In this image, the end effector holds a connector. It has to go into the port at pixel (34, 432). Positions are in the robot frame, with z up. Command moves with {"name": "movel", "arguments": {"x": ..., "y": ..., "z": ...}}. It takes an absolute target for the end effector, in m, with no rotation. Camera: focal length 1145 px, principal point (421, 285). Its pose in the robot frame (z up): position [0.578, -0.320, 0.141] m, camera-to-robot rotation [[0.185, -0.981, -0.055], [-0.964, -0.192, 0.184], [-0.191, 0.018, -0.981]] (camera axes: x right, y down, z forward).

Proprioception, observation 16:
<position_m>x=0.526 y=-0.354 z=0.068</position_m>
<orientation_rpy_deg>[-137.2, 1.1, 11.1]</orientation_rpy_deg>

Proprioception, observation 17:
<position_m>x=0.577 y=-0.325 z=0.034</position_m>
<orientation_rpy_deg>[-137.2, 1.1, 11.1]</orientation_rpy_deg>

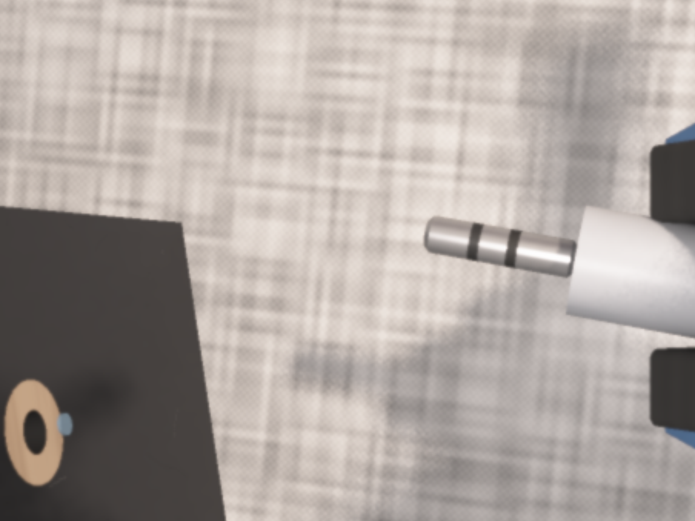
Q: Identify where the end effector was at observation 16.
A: x=0.526 y=-0.354 z=0.068

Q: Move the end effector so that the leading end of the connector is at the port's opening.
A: {"name": "movel", "arguments": {"x": 0.554, "y": -0.297, "z": 0.048}}
